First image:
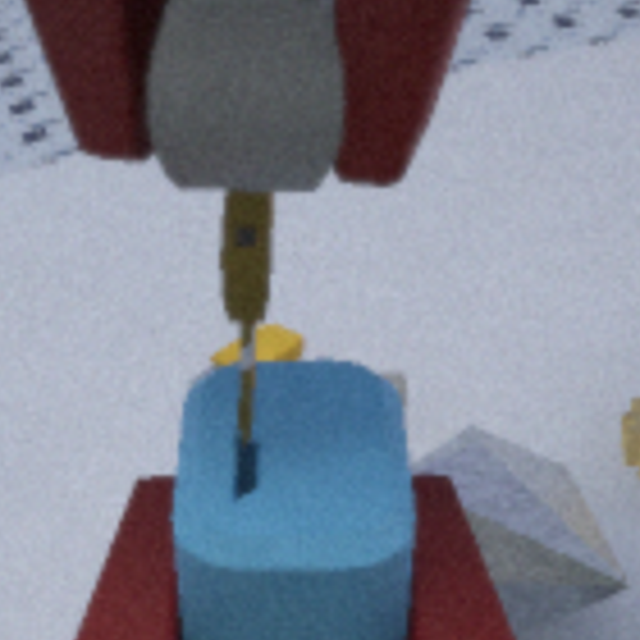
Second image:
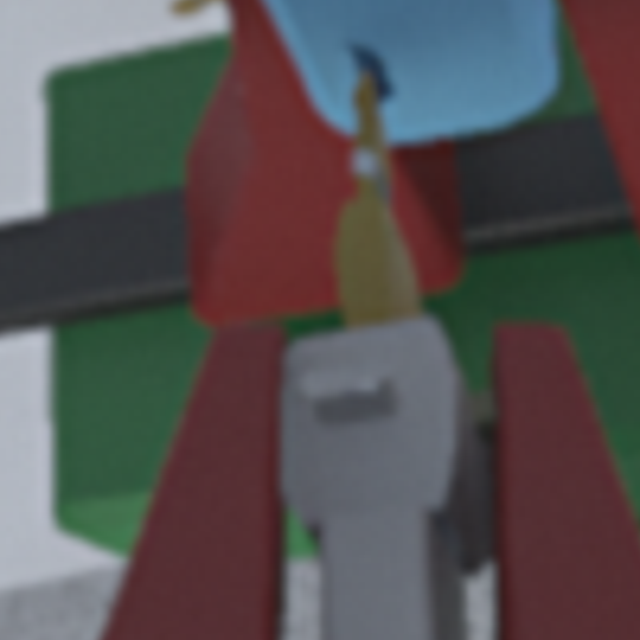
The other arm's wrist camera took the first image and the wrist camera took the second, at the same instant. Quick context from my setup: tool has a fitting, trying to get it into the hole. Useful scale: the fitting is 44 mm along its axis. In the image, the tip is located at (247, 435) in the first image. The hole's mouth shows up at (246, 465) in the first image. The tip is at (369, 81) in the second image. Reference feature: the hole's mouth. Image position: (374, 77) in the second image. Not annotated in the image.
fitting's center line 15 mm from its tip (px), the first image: (248, 234)
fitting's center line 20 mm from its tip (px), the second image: (384, 367)

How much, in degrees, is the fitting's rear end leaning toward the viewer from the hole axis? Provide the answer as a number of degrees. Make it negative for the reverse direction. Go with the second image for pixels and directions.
0

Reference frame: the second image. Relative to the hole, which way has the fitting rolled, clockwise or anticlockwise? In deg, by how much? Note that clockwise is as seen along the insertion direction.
1 degree clockwise
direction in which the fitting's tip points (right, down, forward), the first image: [-0.02, 0.72, 0.69]

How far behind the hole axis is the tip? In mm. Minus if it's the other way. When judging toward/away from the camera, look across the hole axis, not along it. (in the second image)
-1.2
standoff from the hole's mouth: 1.4 mm
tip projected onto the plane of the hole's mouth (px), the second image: (369, 64)
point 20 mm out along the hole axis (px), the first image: (235, 188)

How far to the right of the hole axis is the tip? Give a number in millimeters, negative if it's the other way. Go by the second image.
-0.3
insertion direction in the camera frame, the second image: [-0.01, -0.88, 0.48]
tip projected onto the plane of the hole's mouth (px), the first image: (247, 452)
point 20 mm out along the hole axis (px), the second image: (376, 358)
